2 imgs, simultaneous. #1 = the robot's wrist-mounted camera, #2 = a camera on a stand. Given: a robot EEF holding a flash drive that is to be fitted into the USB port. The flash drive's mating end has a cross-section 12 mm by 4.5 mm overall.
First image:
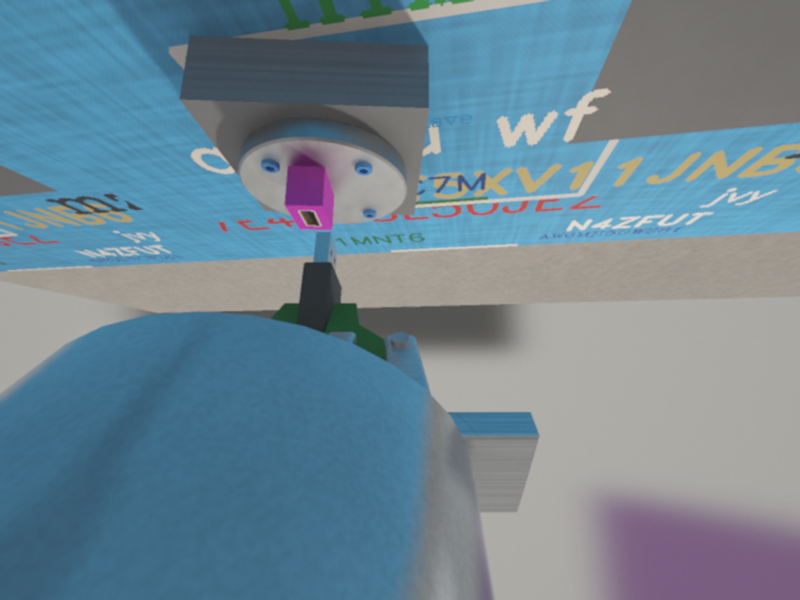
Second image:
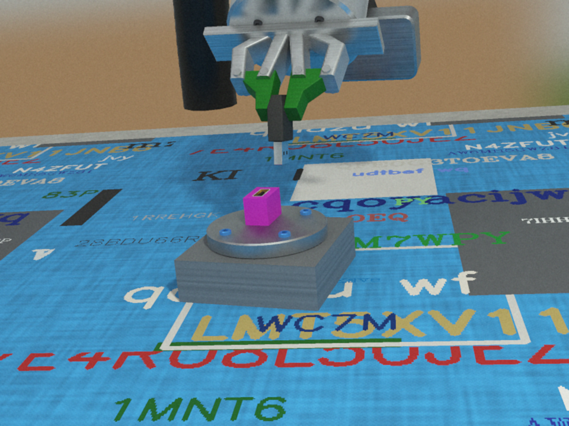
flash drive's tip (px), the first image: (327, 241)
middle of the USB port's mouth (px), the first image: (310, 218)
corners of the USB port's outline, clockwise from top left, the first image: (299, 210), (313, 211), (320, 225), (307, 225)
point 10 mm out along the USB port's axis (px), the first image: (308, 244)
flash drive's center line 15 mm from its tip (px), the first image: (323, 283)
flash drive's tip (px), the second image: (281, 163)
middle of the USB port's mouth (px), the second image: (261, 192)
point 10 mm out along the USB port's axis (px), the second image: (259, 174)
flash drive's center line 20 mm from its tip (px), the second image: (280, 125)
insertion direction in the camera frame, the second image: [0.08, 0.95, 0.30]
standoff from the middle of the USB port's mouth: 13 mm
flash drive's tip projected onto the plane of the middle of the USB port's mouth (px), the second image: (283, 187)
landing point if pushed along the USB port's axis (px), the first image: (329, 205)

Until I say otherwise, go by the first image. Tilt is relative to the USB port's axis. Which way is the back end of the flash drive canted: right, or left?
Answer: It's canted left.

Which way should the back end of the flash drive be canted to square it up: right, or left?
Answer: It should be canted right.

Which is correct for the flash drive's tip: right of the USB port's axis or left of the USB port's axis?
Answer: right

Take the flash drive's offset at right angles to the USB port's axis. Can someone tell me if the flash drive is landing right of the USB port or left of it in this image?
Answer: It's landing right of it.

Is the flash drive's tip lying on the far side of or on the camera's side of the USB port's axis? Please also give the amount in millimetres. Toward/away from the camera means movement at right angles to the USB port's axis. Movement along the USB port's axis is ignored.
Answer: 12 mm to the camera's side

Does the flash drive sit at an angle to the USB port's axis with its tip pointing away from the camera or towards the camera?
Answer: away

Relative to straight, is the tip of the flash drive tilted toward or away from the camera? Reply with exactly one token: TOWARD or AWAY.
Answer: AWAY

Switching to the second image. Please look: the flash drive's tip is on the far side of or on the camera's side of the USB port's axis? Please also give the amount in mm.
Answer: 7 mm to the far side

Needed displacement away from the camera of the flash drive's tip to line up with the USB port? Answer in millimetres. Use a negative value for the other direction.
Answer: -7
